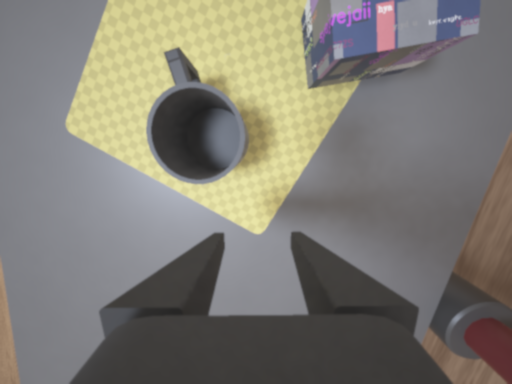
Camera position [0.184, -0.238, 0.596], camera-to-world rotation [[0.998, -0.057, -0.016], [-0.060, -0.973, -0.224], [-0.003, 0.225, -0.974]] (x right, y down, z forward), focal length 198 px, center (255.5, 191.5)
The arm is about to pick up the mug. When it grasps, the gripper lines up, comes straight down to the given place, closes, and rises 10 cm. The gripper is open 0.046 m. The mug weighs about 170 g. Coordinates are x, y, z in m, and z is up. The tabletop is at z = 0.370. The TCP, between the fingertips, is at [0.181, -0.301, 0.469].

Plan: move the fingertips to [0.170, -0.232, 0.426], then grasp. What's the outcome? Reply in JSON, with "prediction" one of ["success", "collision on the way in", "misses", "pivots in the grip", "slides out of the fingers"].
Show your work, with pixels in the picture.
Open fingertips: [212, 140] and [267, 139]
Their height above the table: 0.056 m
Way in: clear.
The fingers overlap it by 0.024 m from their tips.
Width at the pads: 0.004 m
Once gripped, the pads press on it about 10° from head-on.
Weight: about 170 g
Center of mass: [207, 131], 0.036 m horizontally from the middle of where it's gripped
The pads can hold that.
Answer: {"prediction": "success"}
